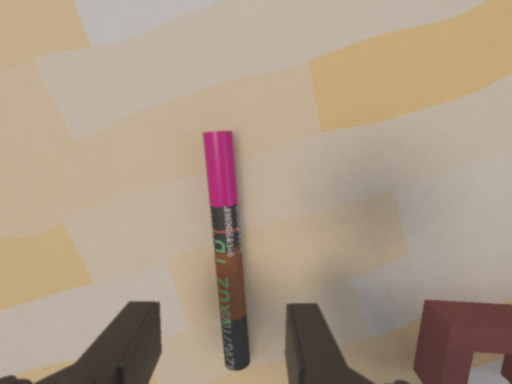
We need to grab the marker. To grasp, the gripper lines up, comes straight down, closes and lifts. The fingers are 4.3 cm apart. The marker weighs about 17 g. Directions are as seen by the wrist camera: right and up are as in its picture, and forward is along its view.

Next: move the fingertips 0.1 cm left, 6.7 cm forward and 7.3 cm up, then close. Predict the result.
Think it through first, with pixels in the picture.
Open fingertips: (194, 144) and (272, 145)
Their height above the table: 0.6 cm
Way in: clear.
The fingers overlap it by 1.0 cm from their tips.
Width at the pads: 1.5 cm
Once gripped, the pads press on it head-on.
Weight: about 17 g
Center of mass: (228, 253), 6.3 cm horizontally from the middle of where it's gripped
The pads can hold that.
Answer: It's held firmly, and lifts cleanly.

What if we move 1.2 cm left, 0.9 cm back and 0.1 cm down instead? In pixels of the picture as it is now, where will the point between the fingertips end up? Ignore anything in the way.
(184, 342)

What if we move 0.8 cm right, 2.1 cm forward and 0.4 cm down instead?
(248, 316)
